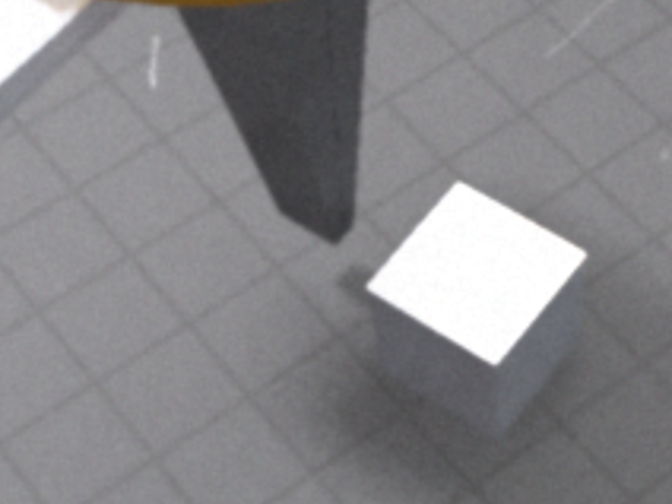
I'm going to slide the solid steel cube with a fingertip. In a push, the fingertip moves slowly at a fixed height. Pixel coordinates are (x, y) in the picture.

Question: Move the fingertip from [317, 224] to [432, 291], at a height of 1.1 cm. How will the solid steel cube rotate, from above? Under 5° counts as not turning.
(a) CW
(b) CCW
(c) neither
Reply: c
